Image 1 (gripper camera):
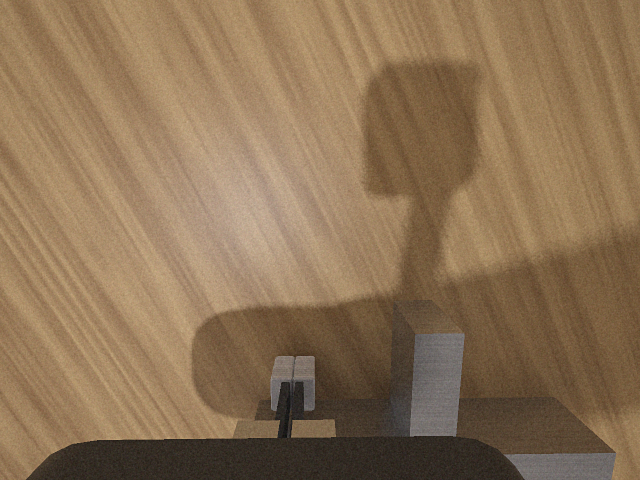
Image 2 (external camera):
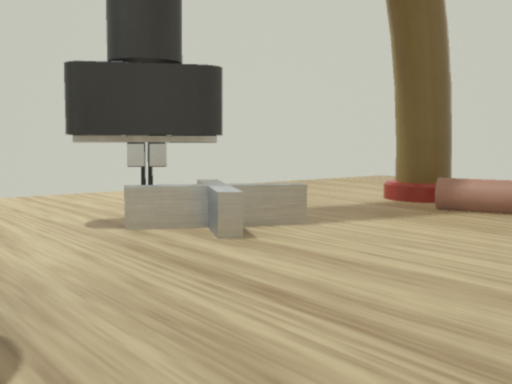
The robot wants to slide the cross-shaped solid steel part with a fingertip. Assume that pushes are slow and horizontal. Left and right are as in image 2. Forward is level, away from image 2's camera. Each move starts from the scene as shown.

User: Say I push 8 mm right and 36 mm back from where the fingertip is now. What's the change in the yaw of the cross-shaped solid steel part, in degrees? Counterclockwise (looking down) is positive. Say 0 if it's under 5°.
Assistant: 19

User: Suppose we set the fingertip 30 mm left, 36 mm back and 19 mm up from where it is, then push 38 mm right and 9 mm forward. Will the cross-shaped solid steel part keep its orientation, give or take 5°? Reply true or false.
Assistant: true

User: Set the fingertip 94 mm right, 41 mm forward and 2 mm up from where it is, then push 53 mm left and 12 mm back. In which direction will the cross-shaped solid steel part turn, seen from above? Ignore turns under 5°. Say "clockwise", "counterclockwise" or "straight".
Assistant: counterclockwise

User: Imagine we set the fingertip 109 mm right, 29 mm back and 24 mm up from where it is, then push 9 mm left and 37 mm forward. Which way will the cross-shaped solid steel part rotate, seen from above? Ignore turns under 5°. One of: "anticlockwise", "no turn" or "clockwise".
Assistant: anticlockwise

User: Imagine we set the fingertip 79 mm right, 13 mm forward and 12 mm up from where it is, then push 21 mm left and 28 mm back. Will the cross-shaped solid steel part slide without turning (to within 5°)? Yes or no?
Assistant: Yes

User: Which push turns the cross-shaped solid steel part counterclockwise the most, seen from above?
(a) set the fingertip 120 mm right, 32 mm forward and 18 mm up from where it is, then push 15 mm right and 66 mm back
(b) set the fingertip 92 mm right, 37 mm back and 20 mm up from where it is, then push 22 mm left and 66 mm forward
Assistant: (b)
